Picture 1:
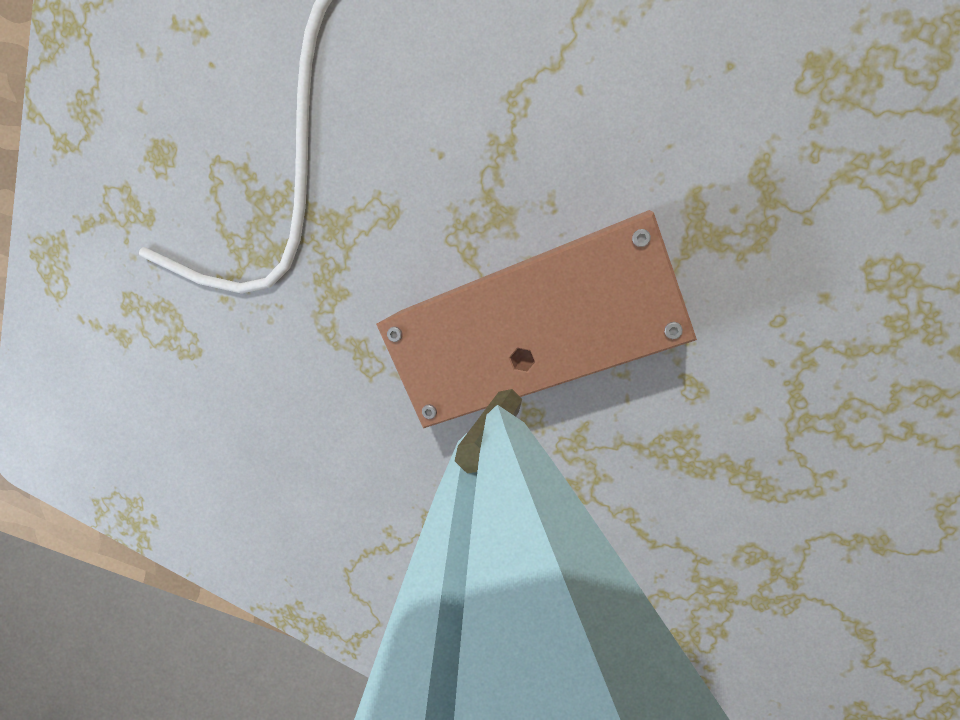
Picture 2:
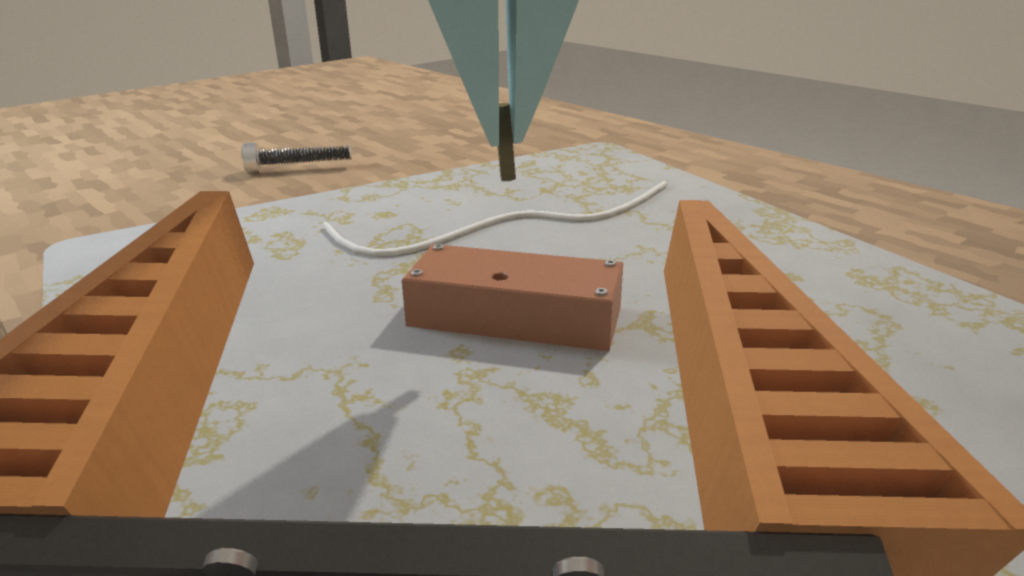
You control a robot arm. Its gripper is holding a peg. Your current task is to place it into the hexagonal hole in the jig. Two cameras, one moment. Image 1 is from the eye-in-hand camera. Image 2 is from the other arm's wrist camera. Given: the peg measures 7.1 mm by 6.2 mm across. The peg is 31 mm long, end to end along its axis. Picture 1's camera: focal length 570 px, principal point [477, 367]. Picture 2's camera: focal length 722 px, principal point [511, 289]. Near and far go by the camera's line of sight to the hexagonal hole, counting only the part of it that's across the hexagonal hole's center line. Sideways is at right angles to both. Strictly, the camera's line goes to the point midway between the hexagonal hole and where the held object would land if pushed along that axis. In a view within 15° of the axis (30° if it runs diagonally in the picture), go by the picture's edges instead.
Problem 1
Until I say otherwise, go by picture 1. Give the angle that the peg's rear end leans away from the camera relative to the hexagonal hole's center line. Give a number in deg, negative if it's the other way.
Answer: 3

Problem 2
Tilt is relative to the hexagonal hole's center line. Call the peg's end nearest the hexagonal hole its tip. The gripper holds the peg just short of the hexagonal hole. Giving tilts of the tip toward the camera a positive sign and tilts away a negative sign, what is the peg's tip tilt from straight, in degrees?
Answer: +3°

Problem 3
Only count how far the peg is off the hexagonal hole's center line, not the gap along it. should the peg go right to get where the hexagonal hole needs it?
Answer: no

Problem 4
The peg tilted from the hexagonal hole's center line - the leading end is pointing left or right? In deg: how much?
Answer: right, 3°

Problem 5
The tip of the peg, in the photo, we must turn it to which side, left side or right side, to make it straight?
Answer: left

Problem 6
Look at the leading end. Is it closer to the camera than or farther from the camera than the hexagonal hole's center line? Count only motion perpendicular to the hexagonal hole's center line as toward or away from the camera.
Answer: closer

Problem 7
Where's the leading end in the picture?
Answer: [508, 401]

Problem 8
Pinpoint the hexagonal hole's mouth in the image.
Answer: [522, 360]

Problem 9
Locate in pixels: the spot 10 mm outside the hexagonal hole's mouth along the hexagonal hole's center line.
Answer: [517, 369]

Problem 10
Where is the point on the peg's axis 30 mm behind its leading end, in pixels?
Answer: [472, 455]

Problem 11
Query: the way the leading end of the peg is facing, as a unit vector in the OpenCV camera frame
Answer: [0.29, -0.30, 0.91]

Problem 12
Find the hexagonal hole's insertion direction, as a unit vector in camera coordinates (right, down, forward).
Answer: [0.23, -0.28, 0.93]

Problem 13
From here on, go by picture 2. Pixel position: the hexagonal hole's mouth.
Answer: [499, 276]

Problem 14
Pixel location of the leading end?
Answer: [508, 179]

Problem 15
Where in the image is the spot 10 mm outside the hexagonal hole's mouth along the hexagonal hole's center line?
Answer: [499, 256]

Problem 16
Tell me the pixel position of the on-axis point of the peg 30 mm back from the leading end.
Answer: [501, 107]

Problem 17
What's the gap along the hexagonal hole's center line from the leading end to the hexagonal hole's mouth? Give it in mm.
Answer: 45.8 mm

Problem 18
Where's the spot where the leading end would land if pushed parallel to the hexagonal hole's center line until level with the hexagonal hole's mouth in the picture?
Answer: [509, 276]

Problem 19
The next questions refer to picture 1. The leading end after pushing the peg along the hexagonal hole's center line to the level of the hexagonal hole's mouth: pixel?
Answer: [533, 353]
